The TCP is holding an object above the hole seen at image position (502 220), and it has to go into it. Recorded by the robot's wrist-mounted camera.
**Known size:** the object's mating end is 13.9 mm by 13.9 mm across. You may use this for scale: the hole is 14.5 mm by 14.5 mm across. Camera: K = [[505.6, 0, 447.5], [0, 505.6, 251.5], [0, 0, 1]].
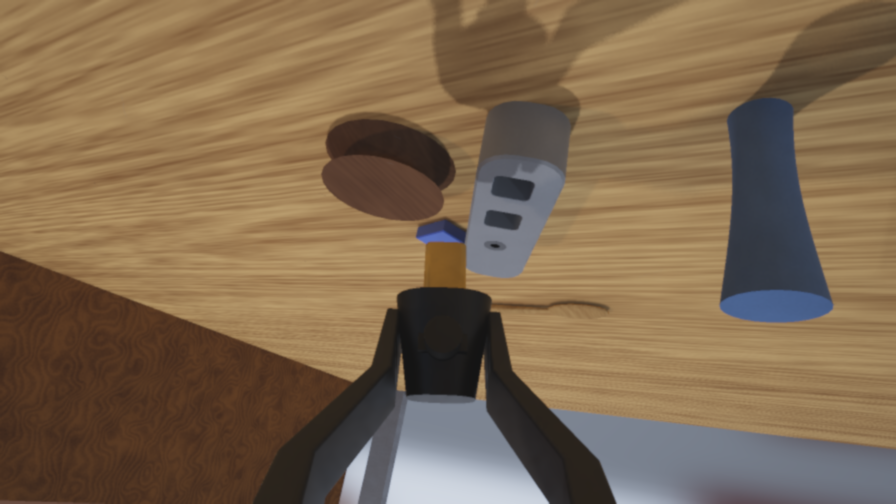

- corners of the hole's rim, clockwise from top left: (487, 209), (523, 215), (517, 231), (483, 225)
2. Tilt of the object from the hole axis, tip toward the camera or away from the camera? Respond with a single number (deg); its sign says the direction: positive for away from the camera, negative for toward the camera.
-0.1
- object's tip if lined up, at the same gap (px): (493, 280)
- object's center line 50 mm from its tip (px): (440, 397)
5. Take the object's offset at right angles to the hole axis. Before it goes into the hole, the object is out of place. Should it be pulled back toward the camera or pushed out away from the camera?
Pushed out
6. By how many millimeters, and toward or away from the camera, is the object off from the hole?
22 mm toward the camera.
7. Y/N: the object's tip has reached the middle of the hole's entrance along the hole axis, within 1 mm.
no
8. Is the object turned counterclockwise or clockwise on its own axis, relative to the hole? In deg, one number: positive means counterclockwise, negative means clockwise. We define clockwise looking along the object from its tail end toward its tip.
1.0
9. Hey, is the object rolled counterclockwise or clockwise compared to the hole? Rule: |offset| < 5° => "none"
none
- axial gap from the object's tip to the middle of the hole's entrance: 26 mm
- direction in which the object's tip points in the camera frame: [0.03, -0.92, 0.39]
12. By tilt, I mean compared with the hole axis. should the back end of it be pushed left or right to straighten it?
left
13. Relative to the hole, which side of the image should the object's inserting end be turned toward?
Right
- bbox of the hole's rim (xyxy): [483, 209, 523, 231]
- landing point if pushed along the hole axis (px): (458, 185)
